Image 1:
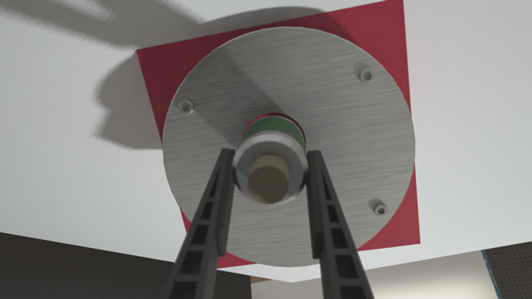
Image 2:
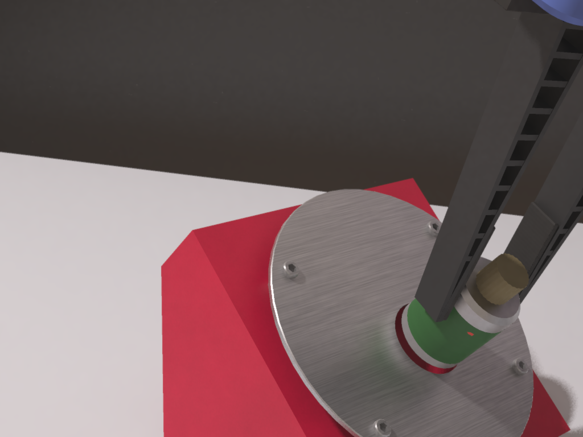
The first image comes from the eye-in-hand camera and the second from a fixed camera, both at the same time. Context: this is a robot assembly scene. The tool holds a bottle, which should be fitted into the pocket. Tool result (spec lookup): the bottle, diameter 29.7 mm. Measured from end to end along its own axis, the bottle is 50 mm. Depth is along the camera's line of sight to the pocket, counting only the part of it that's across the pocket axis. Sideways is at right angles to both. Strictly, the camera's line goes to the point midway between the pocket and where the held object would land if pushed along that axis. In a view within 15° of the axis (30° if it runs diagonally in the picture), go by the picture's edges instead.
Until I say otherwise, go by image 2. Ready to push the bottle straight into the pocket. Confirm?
Yes. It's lined up and straight, so slide it straight in.
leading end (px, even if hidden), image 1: [273, 144]
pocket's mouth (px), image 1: [273, 144]
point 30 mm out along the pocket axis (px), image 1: [270, 164]
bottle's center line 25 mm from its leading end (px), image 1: [271, 161]
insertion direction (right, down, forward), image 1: [0.06, -0.29, 0.95]
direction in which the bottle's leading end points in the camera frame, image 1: [0.06, -0.29, 0.95]
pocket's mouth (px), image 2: [428, 337]
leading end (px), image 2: [430, 336]
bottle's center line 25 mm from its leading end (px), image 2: [469, 305]
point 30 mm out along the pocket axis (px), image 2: [475, 300]
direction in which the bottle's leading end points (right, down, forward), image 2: [-0.51, 0.54, 0.67]
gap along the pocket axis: 0.13 cm
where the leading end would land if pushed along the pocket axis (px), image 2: [428, 337]
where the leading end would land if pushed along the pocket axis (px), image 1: [273, 143]
